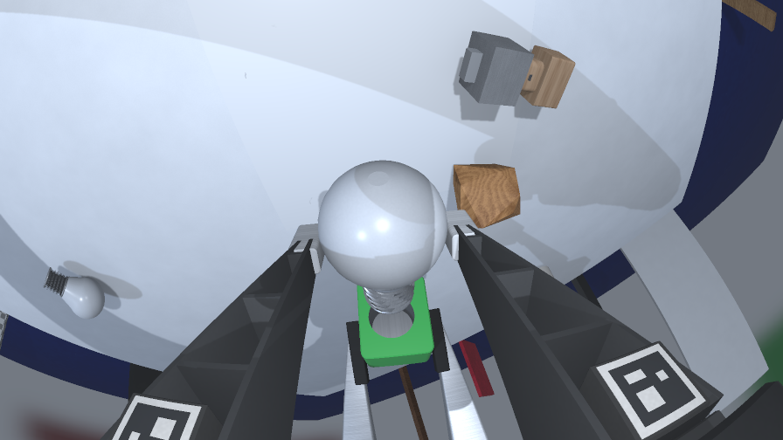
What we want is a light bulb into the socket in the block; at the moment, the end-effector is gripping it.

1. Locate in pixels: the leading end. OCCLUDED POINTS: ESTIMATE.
(389, 292)
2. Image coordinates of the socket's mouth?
(391, 315)
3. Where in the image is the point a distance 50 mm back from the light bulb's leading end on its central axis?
(383, 234)
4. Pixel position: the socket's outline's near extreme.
(393, 337)
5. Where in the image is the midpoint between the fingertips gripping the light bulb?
(383, 228)
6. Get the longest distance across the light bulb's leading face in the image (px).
45 px
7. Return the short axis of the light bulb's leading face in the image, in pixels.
40 px
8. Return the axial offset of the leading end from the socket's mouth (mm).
26.1 mm
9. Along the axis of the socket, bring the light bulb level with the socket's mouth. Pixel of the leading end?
(390, 308)
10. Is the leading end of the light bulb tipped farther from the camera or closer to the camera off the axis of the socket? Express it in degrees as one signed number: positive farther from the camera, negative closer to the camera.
-5
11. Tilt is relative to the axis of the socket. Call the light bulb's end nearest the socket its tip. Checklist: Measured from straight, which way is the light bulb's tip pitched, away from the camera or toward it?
The tip is pitched 5° toward the camera.
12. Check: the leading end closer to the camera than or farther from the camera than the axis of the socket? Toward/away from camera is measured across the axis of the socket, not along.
Farther
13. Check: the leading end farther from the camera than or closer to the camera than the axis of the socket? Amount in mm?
Farther, 4.4 mm
